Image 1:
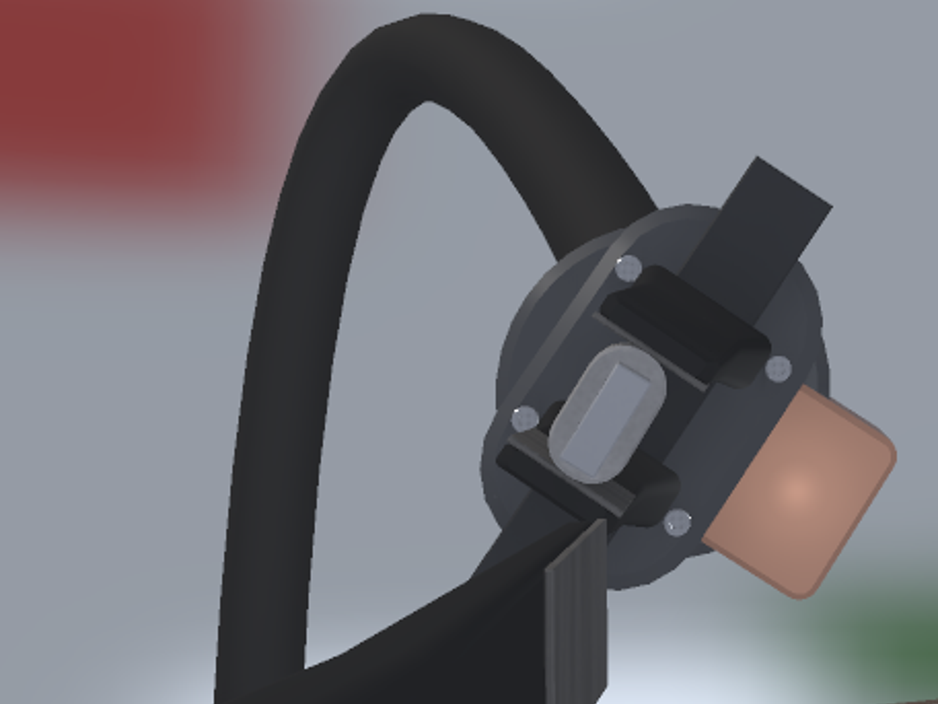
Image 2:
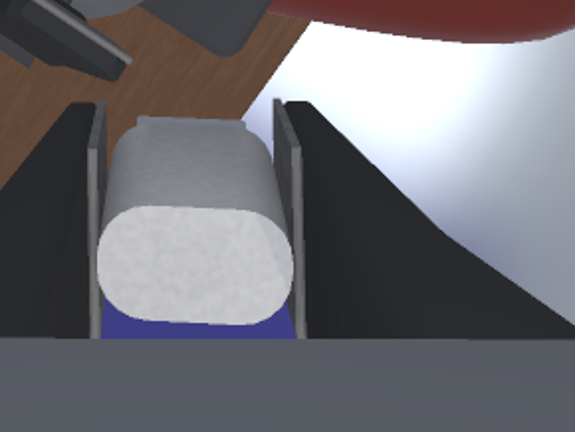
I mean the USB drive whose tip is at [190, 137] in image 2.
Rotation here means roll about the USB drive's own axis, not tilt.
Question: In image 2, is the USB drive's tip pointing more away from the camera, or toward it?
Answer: Away
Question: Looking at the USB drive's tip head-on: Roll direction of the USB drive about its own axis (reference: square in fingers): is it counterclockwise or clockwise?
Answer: Counterclockwise
